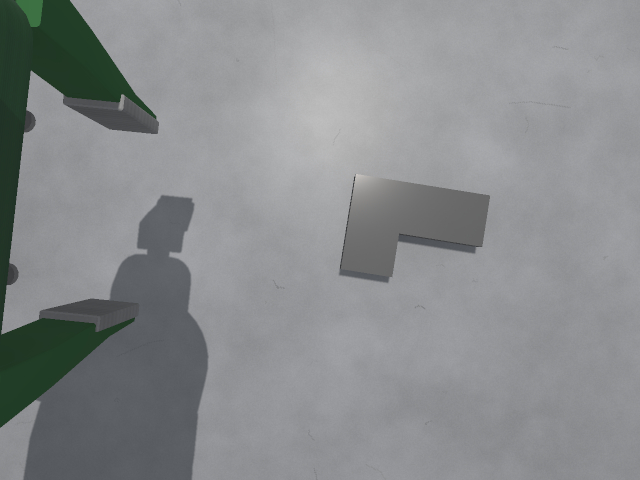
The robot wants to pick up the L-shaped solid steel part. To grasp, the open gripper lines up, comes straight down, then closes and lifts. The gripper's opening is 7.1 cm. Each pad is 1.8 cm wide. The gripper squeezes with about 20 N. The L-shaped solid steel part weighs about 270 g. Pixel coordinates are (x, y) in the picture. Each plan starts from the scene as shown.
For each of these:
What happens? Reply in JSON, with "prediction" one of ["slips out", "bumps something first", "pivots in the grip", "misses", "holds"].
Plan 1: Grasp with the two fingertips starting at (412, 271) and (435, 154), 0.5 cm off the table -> {"prediction": "holds"}
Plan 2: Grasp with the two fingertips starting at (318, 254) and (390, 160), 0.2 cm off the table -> {"prediction": "slips out"}
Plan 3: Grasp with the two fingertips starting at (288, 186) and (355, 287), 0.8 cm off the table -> {"prediction": "slips out"}
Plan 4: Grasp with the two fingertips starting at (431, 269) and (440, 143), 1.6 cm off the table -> {"prediction": "misses"}
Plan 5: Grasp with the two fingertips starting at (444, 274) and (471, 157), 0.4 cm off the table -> {"prediction": "holds"}
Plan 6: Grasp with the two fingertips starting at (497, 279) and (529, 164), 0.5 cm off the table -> {"prediction": "misses"}
